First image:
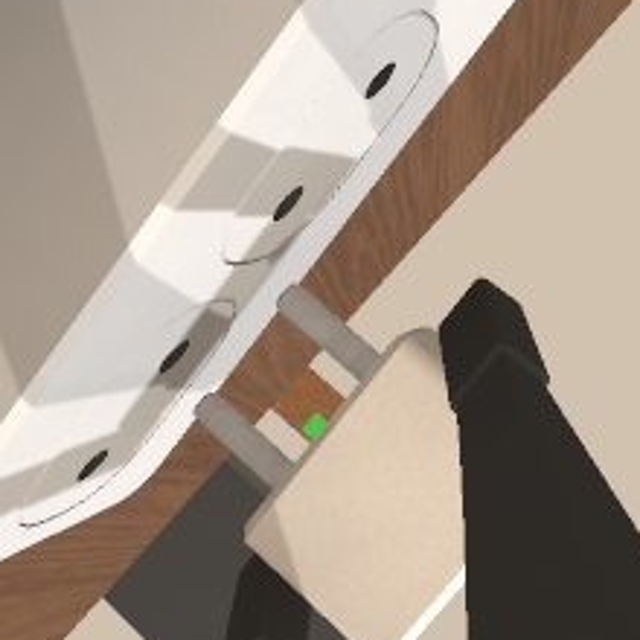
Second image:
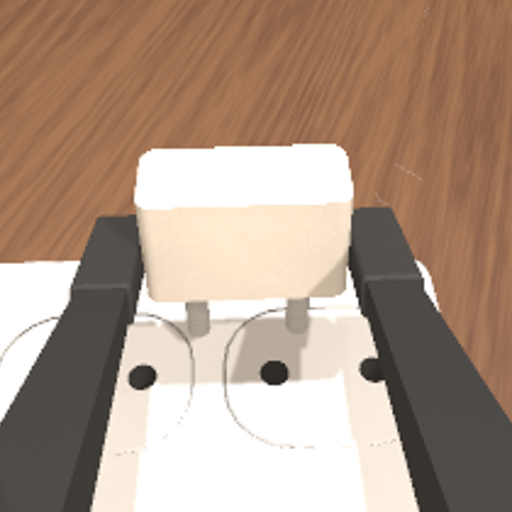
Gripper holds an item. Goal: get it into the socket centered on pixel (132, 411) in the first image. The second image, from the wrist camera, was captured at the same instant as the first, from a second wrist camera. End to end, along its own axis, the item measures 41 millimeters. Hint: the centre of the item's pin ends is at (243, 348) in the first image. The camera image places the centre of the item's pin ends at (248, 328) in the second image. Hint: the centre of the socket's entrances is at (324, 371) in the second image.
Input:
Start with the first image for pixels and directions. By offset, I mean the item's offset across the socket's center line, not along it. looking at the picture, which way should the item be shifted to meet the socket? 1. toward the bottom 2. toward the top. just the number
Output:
1
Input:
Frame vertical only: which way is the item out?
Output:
Toward the top
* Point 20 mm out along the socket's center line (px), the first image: (243, 515)
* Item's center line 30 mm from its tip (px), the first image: (414, 501)
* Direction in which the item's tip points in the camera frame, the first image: [-0.75, -0.63, 0.20]
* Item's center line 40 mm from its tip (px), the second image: (243, 174)
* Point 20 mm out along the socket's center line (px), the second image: (328, 302)
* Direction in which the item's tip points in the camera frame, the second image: [0.02, 0.80, 0.59]
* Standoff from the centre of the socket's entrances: 5.0 mm
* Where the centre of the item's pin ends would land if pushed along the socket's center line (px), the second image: (248, 344)
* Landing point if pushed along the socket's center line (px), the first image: (216, 323)
